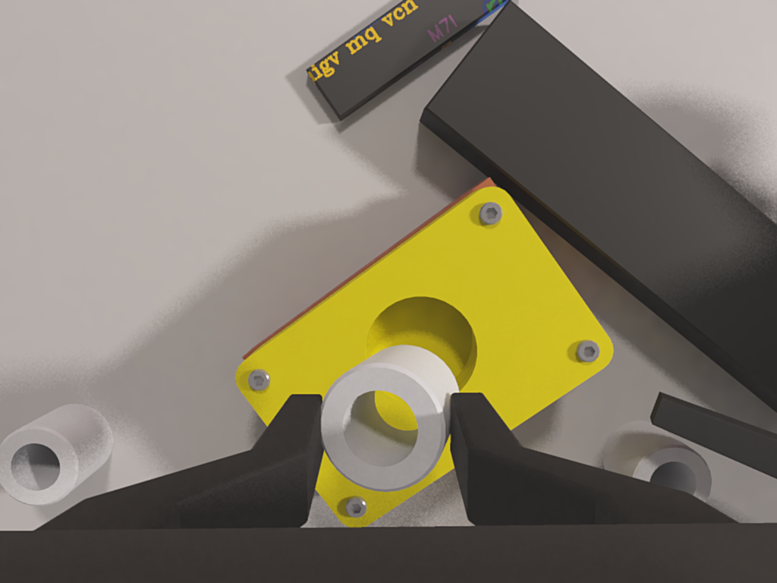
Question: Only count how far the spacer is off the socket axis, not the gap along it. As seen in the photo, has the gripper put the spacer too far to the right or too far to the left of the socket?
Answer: It has put it too far to the left.
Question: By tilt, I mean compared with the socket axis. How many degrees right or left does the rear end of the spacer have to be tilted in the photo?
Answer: 10° right.
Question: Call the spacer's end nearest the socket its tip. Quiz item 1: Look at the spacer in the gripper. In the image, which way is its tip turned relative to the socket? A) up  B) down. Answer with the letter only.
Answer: B
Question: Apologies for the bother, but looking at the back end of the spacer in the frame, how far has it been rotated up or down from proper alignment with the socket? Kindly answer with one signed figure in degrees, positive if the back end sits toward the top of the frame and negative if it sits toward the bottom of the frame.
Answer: +5°
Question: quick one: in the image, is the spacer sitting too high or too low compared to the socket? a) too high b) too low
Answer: b
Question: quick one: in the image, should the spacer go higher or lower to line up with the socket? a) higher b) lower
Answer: a
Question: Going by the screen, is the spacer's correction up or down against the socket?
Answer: The correction is up on the screen.
